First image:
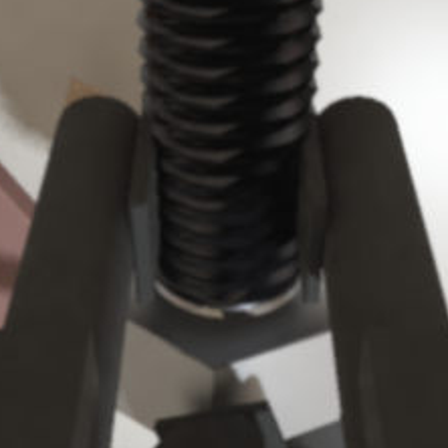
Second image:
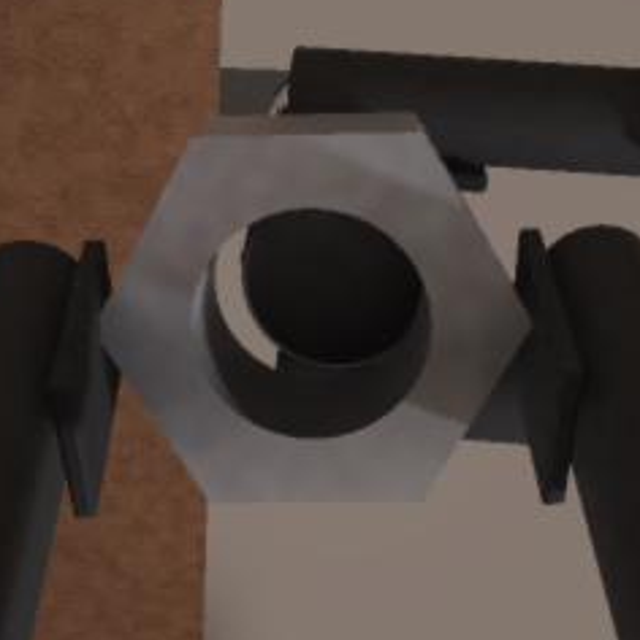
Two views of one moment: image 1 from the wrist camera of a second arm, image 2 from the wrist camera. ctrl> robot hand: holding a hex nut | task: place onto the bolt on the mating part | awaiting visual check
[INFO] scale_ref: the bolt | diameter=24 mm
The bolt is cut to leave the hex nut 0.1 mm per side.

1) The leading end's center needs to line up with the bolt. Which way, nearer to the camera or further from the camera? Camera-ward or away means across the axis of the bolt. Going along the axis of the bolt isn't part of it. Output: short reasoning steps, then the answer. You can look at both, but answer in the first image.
The first image: leading end at (226, 262), bolt at (227, 263)
The second image: leading end at (318, 280), bolt at (338, 278)
Let g be the gap along the axis, d the offset away from the first image's camera, and s the offset to the right in the first image
s ≈ -0.2 mm
In the first image it looks -0.1 mm out along the axis: 0.79 g - 0.61 d = -0.1
In the second image it looks -2.3 mm across the axis (right is positive): -0.99 d - 0.13 s = -2.3
Solving: g = 1.7 mm, d = 2.3 mm
So: Nearer

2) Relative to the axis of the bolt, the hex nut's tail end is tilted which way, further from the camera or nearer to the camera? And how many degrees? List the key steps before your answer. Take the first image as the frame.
Leading end at (226, 262)
20 mm back along its center line: (221, 355)
If it were straight, that would be at (226, 358)
The difference has a component of 3.6 px further from the camera
At about 4.21 px/mm, that's 3.6 / 4.21 = 0.9 mm
Its tail end leans asin(0.9 / 20) = 3° that way, so its leading end points nearer to the camera
So: Further, 3°

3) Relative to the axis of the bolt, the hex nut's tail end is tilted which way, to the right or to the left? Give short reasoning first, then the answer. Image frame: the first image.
Leading end at (226, 262)
20 mm back along its center line: (221, 355)
If it were straight, that would be at (226, 358)
The difference has a component of 4.2 px to the left
At about 6.02 px/mm, that's 4.2 / 6.02 = 0.7 mm
Its tail end leans asin(0.7 / 20) = 2° that way, so its leading end points to the right
So: Left
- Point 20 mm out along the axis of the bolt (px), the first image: (227, 361)
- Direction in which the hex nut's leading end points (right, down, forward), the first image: [0.04, -0.82, -0.57]
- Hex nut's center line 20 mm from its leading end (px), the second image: (311, 325)
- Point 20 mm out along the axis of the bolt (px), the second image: (342, 330)
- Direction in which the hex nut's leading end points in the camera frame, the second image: [0.04, -0.29, 0.96]
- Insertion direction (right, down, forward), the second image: [0.00, -0.32, 0.95]
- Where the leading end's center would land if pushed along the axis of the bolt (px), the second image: (318, 276)
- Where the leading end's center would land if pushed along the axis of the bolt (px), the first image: (226, 253)

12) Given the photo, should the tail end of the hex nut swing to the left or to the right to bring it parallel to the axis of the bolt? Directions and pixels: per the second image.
Right

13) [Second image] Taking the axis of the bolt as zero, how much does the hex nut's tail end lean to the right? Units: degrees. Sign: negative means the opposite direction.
-2

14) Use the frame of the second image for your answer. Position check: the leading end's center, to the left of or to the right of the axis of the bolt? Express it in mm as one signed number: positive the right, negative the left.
-2.4
